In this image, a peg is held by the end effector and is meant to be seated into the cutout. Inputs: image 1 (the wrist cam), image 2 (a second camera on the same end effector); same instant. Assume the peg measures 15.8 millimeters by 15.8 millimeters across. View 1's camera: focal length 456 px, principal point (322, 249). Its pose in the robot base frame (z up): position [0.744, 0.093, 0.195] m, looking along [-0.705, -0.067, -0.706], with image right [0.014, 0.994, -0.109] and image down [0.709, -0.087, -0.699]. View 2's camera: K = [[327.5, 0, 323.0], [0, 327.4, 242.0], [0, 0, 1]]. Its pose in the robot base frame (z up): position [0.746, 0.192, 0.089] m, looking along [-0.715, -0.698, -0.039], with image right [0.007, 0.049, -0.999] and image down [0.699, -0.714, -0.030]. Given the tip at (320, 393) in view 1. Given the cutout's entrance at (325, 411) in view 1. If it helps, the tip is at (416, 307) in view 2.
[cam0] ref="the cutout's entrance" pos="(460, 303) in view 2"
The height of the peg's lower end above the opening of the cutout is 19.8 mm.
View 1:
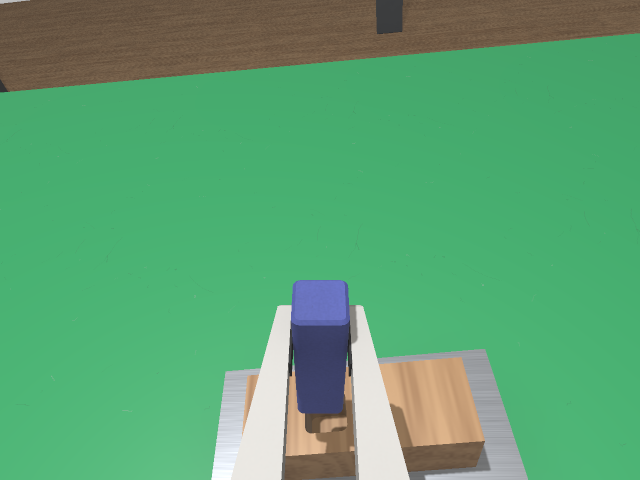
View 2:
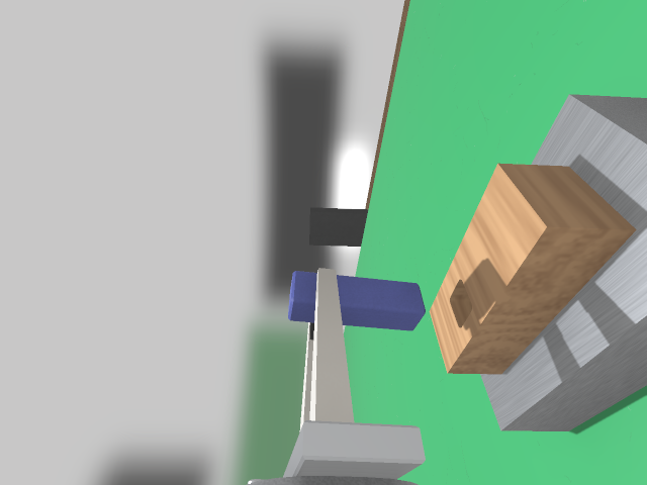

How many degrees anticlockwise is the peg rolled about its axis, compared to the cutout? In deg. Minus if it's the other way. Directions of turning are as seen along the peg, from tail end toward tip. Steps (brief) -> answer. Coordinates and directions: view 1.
Across its tip, its midline runs from (301, 393) to (339, 393)
Matched to the cutout, that would run from (301, 394) to (339, 393)
So it's rolled about 2° clockwise
So: -2
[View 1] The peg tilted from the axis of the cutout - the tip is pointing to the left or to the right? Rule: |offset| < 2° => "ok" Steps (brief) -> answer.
Tip at (320, 393)
50 mm back along its center line: (320, 307)
If it were straight, that would be at (300, 308)
The difference has a component of 19.8 px to the right
At about 3.56 px/mm, that's 19.8 / 3.56 = 5.6 mm
Its tail end leans asin(5.6 / 50) = 6° that way, so its tip points to the left
So: Left
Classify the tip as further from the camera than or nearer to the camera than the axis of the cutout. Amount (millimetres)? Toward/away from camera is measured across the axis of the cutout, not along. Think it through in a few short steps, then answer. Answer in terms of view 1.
View 1: tip at (320, 393), cutout at (325, 411)
View 2: tip at (416, 307), cutout at (460, 303)
Let g be the gap along the axis, d the offset away from view 1's camera, and s the offset to the right in view 1
s ≈ -0.4 mm
In view 1 it looks 6.4 mm out along the axis: 0.43 g + 0.9 d = 6.4
In view 2 it looks 17.3 mm out along the axis: 0.91 g + 0.31 d - 0.29 s = 17.3
Solving: g = 19.7 mm, d = -2.3 mm
So: Nearer, 2.3 mm
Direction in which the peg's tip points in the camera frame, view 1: [0.00, 0.71, 0.71]
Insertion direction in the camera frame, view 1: [0.11, 0.70, 0.71]
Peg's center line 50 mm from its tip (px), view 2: (299, 296)
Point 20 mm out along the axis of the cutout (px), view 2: (414, 302)
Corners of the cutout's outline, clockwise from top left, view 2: (460, 276), (473, 308), (459, 330), (448, 299)
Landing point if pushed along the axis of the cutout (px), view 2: (462, 308)
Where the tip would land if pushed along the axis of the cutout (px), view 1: (326, 417)
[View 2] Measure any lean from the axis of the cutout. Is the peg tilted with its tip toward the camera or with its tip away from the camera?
It's tilted 5° with its tip away from the camera.
